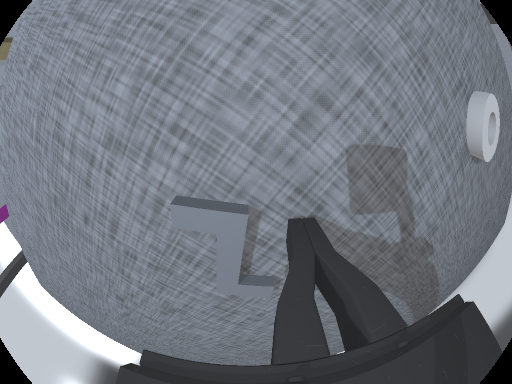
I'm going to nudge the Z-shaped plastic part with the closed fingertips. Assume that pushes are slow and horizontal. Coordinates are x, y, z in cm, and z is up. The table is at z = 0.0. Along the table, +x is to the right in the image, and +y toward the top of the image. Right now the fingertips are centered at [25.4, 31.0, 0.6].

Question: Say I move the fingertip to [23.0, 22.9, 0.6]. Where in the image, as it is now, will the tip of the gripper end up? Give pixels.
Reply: [257, 303]

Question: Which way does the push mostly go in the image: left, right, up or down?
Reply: down

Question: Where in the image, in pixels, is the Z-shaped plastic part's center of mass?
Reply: [229, 257]

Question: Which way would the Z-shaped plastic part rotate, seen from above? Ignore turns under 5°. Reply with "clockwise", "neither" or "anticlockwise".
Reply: clockwise
